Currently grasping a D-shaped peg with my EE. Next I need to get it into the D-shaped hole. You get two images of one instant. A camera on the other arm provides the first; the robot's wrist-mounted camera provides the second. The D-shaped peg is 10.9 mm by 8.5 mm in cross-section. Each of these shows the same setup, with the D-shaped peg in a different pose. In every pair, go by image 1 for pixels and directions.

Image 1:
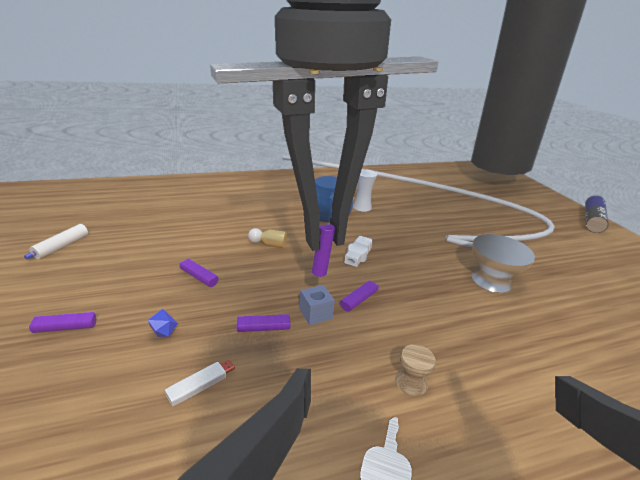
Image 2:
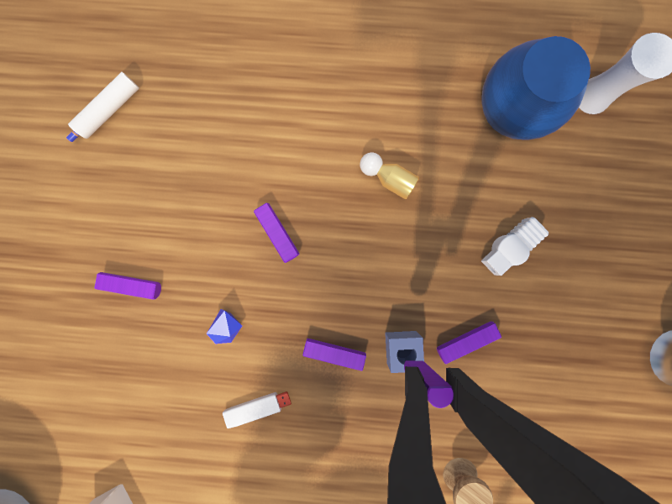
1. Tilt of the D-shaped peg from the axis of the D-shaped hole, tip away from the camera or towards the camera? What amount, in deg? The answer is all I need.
Towards, 2°
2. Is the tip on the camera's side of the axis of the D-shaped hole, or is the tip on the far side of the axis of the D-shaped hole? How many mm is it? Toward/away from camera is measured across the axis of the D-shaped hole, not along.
Camera's side, 0.1 mm
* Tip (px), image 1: (319, 272)
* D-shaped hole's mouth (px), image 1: (317, 295)
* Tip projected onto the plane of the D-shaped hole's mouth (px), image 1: (317, 295)

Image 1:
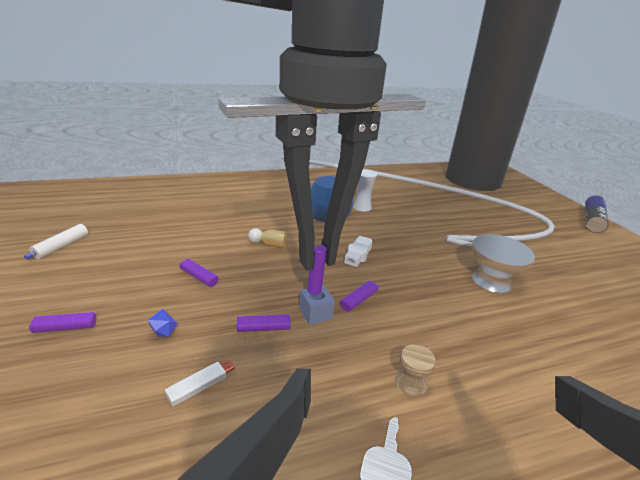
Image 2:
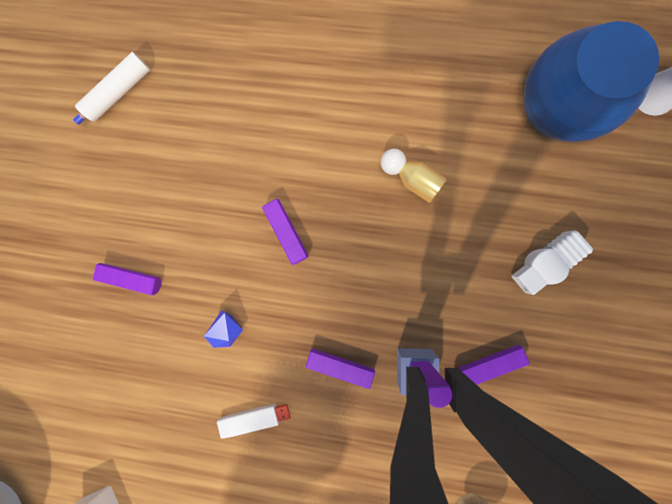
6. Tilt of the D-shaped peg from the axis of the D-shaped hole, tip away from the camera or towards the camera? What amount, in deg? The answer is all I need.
Towards, 2°
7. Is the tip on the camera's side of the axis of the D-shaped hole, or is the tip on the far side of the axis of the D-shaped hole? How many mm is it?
Far side, 4.4 mm
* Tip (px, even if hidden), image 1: (314, 290)
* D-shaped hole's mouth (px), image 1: (317, 295)
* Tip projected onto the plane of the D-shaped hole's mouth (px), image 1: (314, 291)

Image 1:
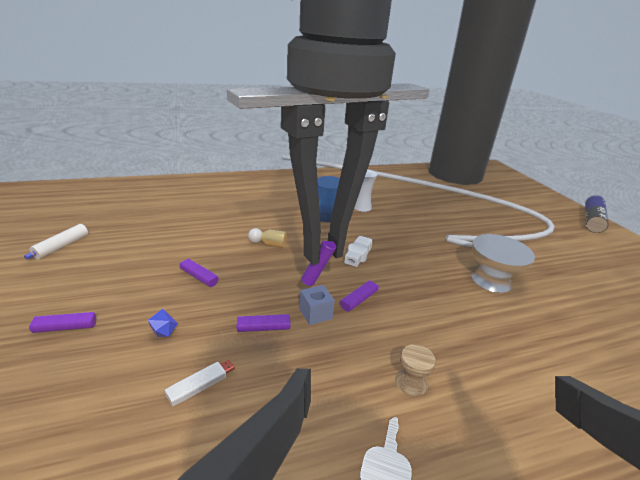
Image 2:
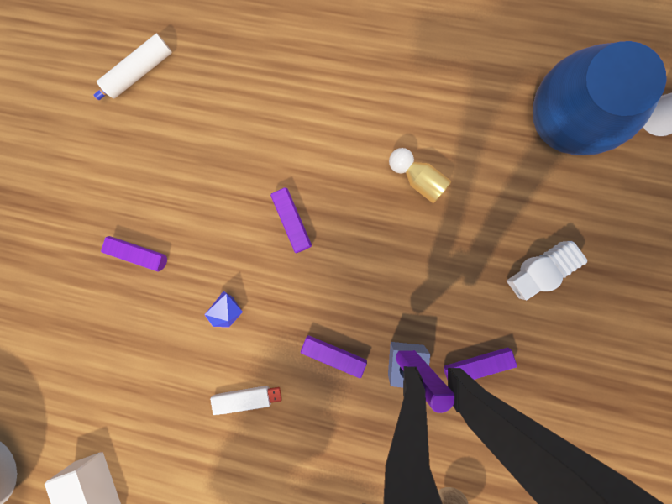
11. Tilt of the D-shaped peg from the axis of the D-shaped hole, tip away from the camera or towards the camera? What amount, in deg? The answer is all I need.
Away, 2°
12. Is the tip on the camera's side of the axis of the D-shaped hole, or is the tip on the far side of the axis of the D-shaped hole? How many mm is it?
Far side, 6.4 mm
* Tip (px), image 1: (307, 280)
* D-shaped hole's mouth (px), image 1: (317, 295)
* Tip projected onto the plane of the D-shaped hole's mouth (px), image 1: (307, 288)

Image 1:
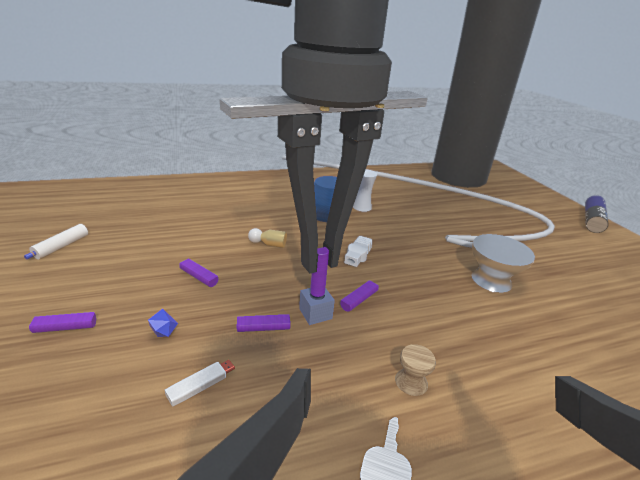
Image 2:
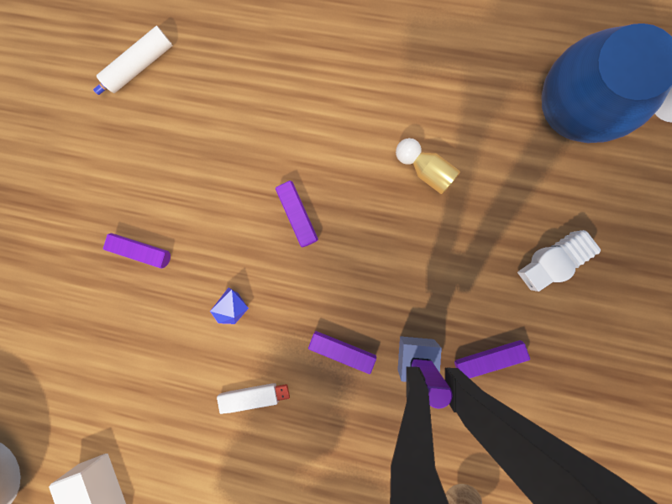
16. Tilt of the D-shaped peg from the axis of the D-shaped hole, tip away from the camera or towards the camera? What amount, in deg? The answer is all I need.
0°
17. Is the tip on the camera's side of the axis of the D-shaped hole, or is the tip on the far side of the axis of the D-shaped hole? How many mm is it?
Far side, 0.1 mm
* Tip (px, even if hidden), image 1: (317, 292)
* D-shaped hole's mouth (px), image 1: (317, 295)
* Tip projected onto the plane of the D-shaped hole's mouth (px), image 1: (317, 295)
